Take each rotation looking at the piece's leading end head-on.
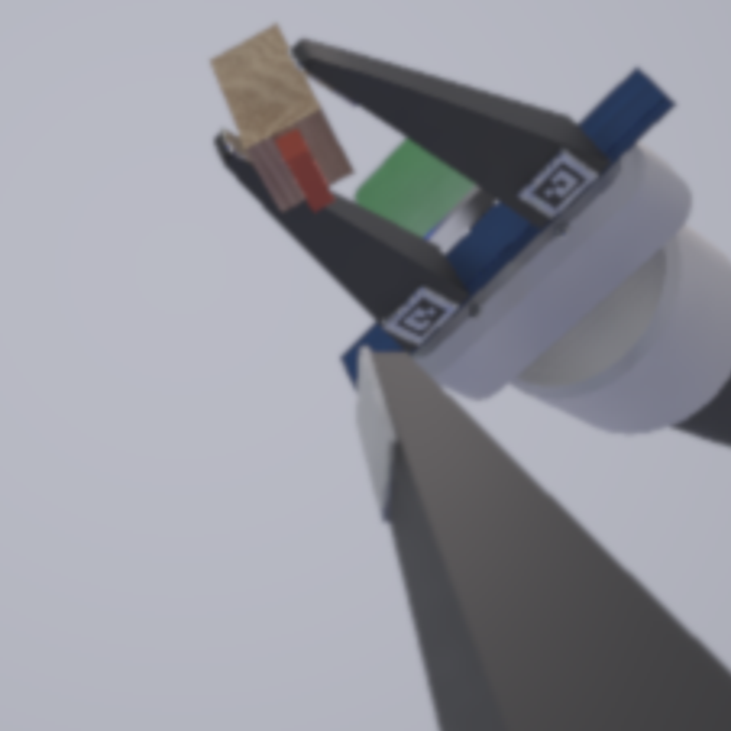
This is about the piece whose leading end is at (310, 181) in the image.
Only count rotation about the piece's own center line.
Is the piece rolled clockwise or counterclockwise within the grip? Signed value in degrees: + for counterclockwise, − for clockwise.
-24
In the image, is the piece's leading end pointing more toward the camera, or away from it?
Toward
